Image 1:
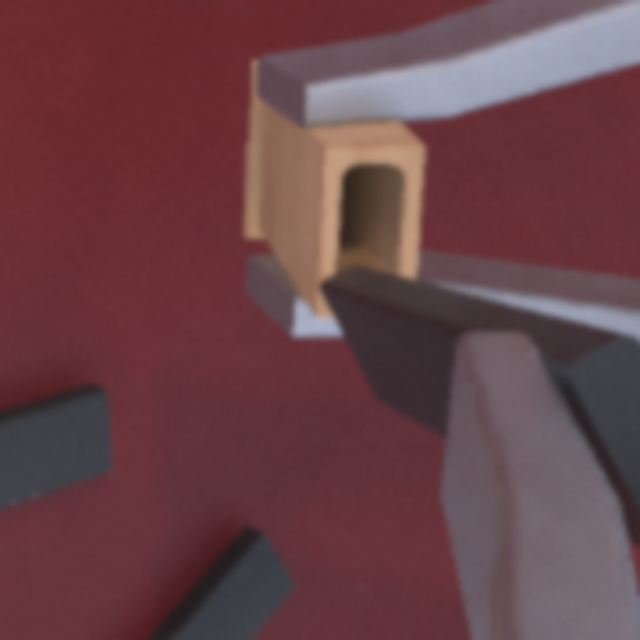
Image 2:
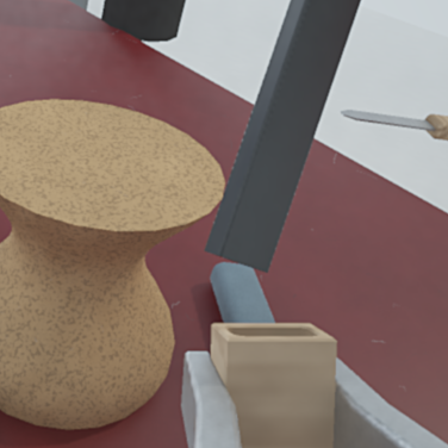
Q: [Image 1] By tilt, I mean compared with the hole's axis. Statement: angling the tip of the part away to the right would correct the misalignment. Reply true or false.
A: false

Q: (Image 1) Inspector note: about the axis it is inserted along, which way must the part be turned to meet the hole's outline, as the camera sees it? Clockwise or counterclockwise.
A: clockwise

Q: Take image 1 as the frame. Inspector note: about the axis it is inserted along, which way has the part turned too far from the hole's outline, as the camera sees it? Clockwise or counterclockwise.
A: counterclockwise

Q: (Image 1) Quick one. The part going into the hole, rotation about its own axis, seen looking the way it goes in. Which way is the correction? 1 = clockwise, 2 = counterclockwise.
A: 1

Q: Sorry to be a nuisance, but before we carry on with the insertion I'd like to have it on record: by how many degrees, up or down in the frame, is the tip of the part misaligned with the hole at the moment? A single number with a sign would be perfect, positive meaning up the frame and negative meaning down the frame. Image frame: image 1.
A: -19°

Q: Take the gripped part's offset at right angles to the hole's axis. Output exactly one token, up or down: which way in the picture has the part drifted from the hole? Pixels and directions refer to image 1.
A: down

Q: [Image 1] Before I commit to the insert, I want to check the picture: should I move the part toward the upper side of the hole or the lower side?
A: Move it toward the upper side in the picture.

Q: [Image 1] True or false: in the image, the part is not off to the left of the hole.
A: False

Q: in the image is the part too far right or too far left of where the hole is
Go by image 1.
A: too far left

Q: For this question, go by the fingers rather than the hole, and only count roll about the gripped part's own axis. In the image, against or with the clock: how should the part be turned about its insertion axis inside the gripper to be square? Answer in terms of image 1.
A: with the clock

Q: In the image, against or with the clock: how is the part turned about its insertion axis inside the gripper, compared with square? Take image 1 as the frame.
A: against the clock
